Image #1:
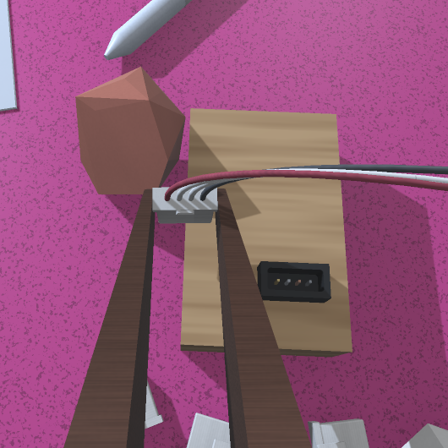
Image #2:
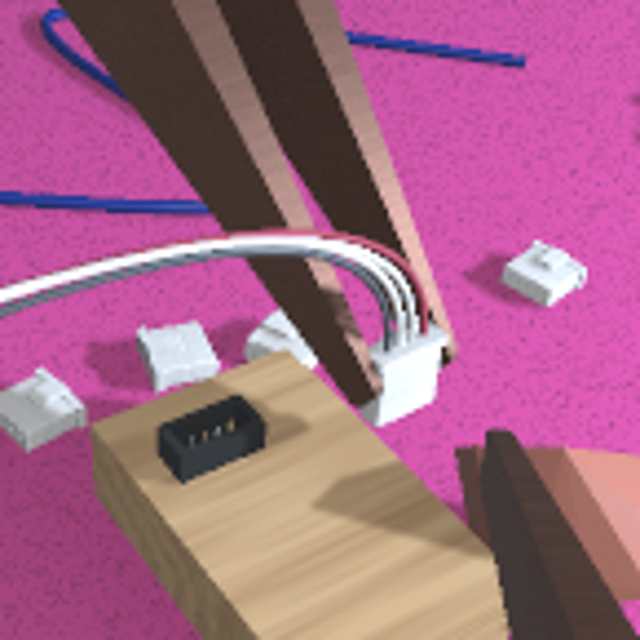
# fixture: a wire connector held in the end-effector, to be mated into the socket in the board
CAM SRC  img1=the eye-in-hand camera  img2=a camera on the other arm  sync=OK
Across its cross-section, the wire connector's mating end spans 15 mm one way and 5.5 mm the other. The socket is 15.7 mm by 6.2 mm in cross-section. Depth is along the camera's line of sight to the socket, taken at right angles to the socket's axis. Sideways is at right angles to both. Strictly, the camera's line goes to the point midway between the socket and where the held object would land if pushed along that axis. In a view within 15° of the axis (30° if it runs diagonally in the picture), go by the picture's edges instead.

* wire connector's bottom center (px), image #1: [185, 214]
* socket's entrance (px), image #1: [295, 279]
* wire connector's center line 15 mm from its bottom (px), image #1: [184, 198]
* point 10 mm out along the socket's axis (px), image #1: [304, 271]
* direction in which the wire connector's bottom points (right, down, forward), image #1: [0.01, 0.25, 0.97]
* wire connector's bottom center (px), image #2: [396, 408]
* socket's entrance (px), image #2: [211, 424]
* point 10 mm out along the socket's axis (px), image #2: [213, 385]
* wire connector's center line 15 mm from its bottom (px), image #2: [405, 343]
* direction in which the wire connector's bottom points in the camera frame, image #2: [-0.01, 0.73, 0.69]
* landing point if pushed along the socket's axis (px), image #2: [393, 420]
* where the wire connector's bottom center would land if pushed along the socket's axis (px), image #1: [184, 218]
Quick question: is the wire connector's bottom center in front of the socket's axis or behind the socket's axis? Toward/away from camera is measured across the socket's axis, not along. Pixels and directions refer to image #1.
behind
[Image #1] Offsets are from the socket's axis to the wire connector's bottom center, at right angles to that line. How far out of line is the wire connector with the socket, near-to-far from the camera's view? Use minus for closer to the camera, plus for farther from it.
+5 mm
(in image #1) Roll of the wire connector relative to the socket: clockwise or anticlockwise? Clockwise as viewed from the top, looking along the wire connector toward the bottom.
anticlockwise
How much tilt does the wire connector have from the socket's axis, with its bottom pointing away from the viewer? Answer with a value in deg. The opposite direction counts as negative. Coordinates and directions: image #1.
4.8
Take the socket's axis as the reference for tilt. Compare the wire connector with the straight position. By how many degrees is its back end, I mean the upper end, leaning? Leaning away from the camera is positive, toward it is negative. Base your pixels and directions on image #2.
+4.1°
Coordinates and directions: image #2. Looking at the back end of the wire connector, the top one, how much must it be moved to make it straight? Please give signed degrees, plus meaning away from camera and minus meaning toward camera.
-4.1°
